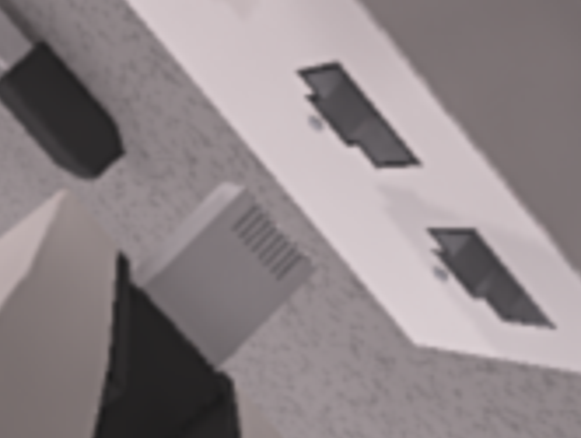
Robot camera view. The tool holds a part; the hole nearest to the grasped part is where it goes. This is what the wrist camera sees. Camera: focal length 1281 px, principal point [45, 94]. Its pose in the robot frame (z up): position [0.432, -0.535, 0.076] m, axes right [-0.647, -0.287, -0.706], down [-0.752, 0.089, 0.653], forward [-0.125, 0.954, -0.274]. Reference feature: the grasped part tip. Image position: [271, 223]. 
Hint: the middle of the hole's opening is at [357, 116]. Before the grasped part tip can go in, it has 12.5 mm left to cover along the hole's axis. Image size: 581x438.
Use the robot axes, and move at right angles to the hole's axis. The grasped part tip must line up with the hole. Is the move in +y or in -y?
-y
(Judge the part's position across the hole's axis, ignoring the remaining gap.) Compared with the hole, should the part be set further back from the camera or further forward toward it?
Further forward
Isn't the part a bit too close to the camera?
No
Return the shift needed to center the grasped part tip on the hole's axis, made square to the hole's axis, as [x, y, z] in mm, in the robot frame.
[3.4, -6.0, 0.0]
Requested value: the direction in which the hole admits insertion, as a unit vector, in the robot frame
[0.00, 0.00, -1.00]
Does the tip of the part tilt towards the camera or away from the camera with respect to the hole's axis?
Towards
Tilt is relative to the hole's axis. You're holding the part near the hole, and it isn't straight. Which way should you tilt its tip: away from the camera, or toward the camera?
away
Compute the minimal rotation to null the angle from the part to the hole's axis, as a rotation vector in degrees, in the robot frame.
[9, 2, 0]
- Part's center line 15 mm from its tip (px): [169, 324]
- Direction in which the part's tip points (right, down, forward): [0.72, -0.68, 0.11]
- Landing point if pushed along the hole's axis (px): [347, 144]
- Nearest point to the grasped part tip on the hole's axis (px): [277, 199]
